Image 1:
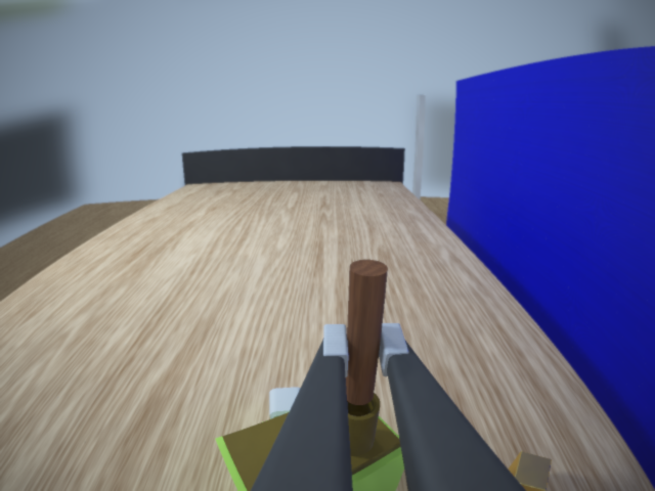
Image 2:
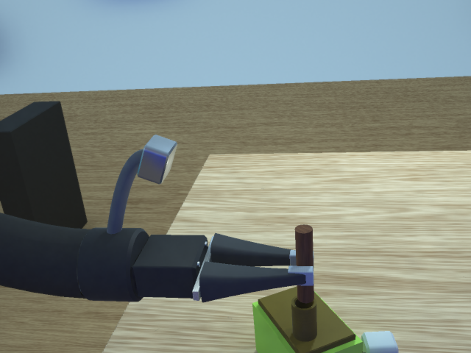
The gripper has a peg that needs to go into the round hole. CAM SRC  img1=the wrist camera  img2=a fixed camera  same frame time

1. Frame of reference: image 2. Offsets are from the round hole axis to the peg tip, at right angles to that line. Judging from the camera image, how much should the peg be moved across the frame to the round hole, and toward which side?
2.0 mm toward the left

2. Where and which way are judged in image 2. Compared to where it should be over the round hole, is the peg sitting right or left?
right

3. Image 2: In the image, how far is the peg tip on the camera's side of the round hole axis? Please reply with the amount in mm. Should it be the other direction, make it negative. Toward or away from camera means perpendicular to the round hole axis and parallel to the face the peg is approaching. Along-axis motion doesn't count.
+0.3

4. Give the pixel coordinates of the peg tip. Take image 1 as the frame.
(358, 394)

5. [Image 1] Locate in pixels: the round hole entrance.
(358, 402)

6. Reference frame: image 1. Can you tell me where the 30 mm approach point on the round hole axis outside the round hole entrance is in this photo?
(361, 362)

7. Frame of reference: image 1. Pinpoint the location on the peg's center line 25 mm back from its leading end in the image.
(361, 360)

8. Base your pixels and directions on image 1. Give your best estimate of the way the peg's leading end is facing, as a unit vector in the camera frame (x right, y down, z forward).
[0.00, 0.93, 0.38]

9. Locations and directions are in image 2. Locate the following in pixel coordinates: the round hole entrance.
(303, 302)

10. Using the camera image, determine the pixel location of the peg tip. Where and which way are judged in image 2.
(305, 297)

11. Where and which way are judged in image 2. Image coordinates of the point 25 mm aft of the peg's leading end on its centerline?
(305, 275)

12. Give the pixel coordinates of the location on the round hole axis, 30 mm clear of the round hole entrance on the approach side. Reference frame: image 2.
(303, 275)

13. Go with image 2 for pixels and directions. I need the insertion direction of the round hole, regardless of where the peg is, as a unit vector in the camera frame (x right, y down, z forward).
[0.08, 0.91, 0.41]

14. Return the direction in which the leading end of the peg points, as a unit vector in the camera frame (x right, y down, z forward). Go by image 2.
[0.08, 0.91, 0.41]

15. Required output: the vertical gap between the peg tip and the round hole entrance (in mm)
5.0

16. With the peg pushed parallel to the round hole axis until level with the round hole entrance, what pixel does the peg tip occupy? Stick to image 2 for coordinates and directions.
(305, 302)

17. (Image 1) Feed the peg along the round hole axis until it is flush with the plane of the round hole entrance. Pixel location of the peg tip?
(358, 400)
